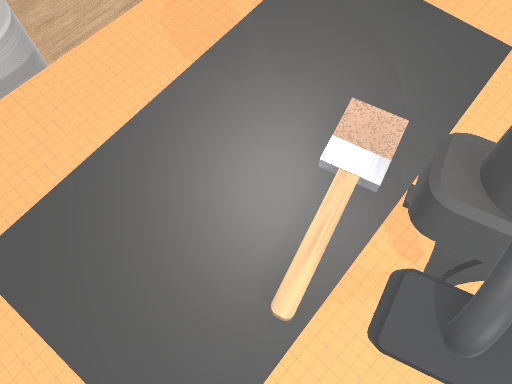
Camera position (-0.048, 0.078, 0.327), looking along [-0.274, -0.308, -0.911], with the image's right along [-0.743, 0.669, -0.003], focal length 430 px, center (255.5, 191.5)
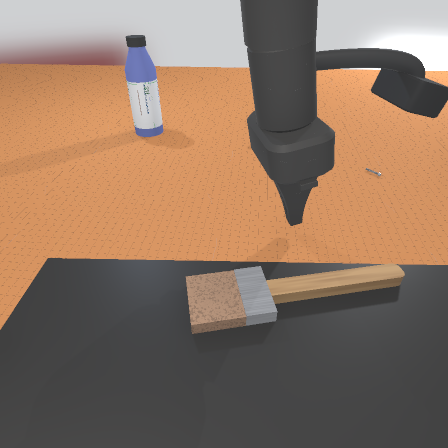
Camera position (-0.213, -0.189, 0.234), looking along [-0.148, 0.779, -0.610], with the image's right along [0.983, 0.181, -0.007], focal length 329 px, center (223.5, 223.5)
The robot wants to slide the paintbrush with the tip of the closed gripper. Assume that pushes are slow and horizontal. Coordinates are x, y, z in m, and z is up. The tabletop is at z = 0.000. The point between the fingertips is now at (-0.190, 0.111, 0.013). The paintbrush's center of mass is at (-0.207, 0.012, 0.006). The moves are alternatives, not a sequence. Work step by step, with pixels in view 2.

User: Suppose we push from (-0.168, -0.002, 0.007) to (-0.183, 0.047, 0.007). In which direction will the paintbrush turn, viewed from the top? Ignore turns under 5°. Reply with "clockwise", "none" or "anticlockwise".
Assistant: Center of mass: (272, 291)
Path: (317, 309) to (299, 266)
Looking along the push, its line passes 0.033 m right of the center of mass.
Pushing on the right turns it counterclockwise.
Answer: anticlockwise

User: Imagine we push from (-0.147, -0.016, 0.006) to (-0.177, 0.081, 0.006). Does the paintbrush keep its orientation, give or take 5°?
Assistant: Center of mass: (272, 291)
Path: (344, 327) to (305, 244)
Looking along the push, its line passes 0.049 m right of the center of mass.
Pushing on the right turns it counterclockwise.
Answer: No.

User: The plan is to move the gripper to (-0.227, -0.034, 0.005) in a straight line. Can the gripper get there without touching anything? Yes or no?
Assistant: Path of the gripper's tip: (294, 221) to (243, 332)
Height above the table: 0.013 m to 0.005 m
After 0.082 m, a finger hits the paintbrush at (260, 266).
Answer: No
